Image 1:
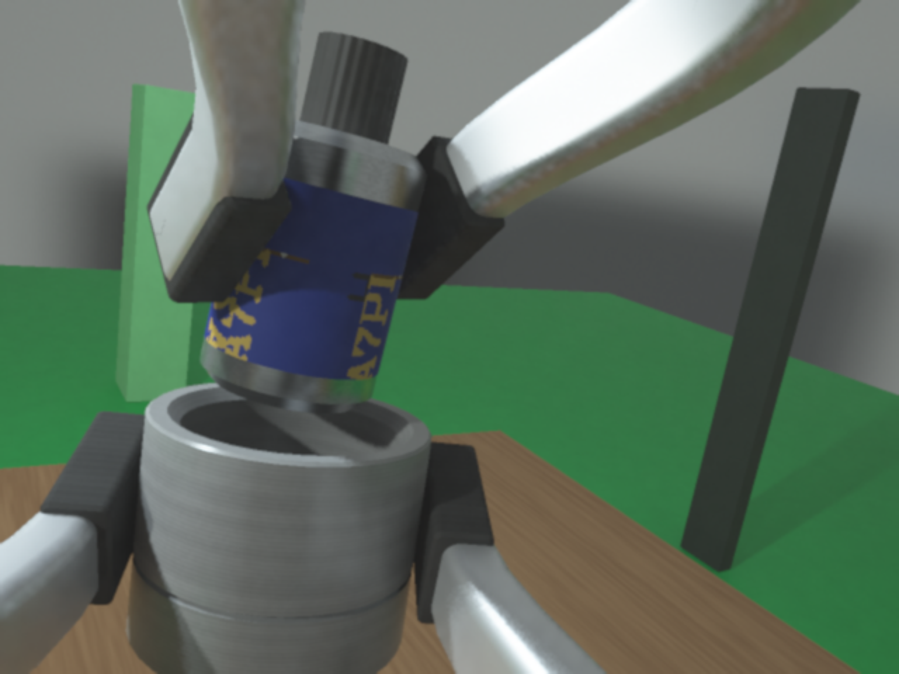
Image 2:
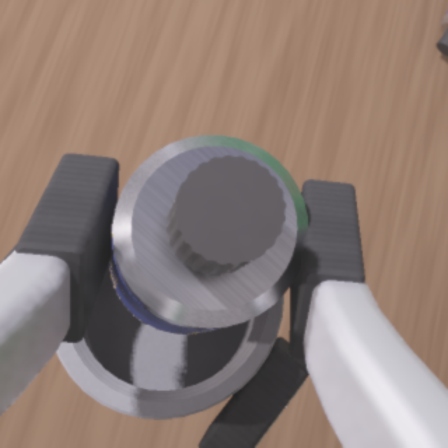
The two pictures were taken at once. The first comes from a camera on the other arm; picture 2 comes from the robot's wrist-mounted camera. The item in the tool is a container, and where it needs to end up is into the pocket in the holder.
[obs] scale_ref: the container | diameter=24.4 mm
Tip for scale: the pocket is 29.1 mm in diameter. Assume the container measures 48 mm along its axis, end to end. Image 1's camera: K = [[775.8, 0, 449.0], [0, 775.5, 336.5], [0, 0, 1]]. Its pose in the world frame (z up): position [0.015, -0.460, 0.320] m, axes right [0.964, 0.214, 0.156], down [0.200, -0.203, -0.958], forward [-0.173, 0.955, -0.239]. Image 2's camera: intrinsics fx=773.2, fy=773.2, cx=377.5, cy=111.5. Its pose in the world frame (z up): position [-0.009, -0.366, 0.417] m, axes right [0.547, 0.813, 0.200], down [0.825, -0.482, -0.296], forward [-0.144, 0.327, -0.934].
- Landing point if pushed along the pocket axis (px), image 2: x=186, y=260
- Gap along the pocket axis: 2.2 mm
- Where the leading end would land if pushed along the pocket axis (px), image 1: x=283, y=403

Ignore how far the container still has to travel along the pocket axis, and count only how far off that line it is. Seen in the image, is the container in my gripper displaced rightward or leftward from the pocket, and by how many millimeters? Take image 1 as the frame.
Leftward, 1.6 mm

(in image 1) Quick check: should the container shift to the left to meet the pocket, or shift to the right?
It should shift to the right.
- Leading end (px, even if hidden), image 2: x=187, y=258

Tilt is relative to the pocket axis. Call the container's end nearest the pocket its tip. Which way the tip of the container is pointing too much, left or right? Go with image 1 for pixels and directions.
It points too much to the left.

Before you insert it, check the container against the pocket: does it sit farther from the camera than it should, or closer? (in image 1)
Farther

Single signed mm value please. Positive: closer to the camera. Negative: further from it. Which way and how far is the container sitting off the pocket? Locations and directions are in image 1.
-6.1
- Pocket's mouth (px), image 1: x=294, y=416
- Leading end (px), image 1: x=285, y=388
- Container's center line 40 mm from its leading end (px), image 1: x=350, y=106
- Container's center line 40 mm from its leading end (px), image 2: x=221, y=220
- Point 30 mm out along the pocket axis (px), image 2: x=174, y=262

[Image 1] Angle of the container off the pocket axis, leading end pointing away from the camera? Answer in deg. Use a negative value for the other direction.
1
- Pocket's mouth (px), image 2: x=171, y=296
